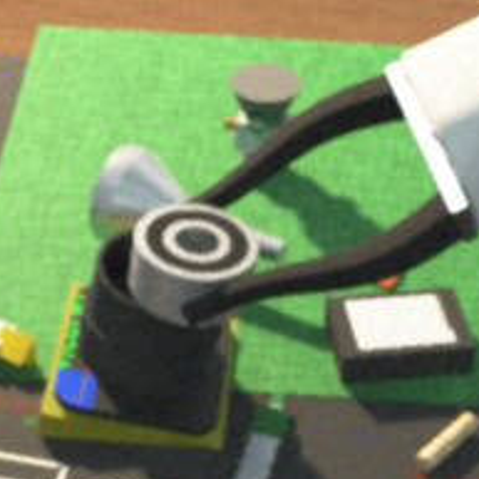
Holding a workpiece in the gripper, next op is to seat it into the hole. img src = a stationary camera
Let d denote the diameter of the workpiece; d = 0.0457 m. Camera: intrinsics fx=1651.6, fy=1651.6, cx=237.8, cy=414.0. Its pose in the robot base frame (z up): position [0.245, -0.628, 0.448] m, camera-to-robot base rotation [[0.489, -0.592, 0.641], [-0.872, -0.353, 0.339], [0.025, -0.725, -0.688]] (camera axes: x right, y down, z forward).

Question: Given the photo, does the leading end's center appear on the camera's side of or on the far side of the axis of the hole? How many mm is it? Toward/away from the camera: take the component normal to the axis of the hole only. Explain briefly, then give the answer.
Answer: Leading end at (189, 286), hole at (162, 268)
Gap along the axis ≈ 5.5 mm
Pushed straight in, it lands at (187, 297)
Its miss has a component of 22.9 px towards the camera
Scale that way ≈ 1.67 px/mm
Offset = 22.9 / 1.67 = 13.7 mm
Answer: 13.7 mm to the camera's side
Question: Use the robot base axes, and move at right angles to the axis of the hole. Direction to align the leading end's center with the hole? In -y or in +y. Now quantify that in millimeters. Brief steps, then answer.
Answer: Move right ≈ -11.6 mm, along [0.39, -0.91, -0.17]
Move away from the camera ≈ 13.7 mm, along [0.92, 0.39, 0.00]
y: -11.6 × -0.91 + 13.7 × 0.39 = 15.9 mm
Answer: 15.9 mm +y
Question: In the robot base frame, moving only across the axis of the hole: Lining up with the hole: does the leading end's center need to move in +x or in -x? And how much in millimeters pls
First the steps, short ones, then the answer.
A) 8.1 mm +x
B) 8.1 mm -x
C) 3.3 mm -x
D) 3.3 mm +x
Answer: Move right ≈ -11.6 mm, along [0.39, -0.91, -0.17]
Move away from the camera ≈ 13.7 mm, along [0.92, 0.39, 0.00]
x: -11.6 × 0.39 + 13.7 × 0.92 = 8.1 mm
Answer: A
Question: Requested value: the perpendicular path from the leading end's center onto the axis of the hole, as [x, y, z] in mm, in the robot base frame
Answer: [8.1, 15.9, 1.8]
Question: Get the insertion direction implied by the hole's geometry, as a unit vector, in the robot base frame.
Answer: [-0.07, 0.15, -0.99]
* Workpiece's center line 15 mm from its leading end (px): (194, 255)
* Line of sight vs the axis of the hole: 51°
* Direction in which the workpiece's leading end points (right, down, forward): [-0.14, 0.73, 0.67]
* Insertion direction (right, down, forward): [-0.19, 0.70, 0.69]
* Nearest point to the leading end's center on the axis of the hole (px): (164, 257)
